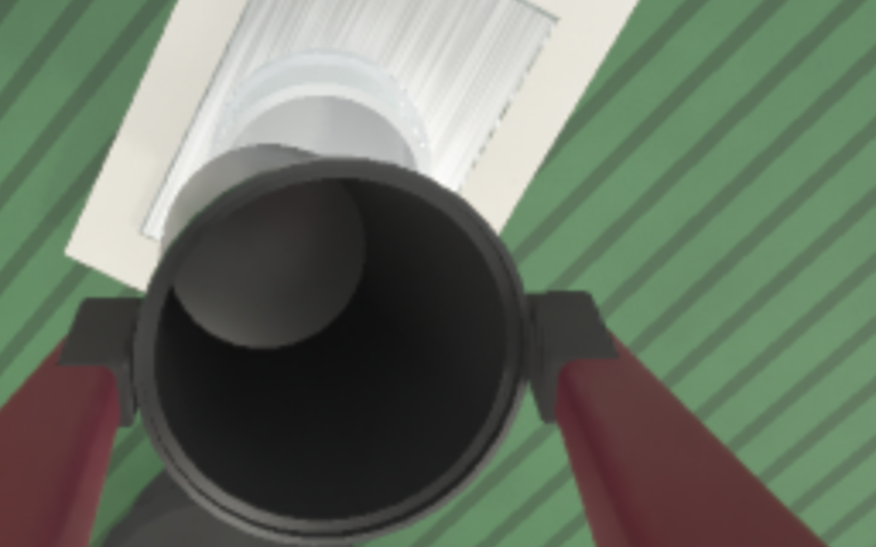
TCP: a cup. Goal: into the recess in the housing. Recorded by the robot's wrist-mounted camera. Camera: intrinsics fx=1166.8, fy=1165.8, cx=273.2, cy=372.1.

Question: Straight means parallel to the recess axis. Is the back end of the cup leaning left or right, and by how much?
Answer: Right, 10°
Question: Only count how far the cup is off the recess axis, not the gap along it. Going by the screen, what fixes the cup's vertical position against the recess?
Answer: Bring it higher
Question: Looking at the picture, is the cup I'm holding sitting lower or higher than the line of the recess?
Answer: lower
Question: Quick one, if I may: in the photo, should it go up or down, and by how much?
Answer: Up, 3 mm
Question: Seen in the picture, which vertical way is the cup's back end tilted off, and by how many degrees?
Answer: Up, 4°
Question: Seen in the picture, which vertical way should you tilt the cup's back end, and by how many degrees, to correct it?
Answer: Down, 4°
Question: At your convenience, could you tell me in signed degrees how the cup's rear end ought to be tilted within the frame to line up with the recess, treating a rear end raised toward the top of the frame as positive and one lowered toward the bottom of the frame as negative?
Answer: -4°
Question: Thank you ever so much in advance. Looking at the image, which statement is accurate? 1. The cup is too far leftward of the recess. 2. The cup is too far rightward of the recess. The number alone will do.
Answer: 1
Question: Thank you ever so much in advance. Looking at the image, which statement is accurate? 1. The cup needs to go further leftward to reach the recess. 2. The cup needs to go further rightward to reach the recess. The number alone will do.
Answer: 2
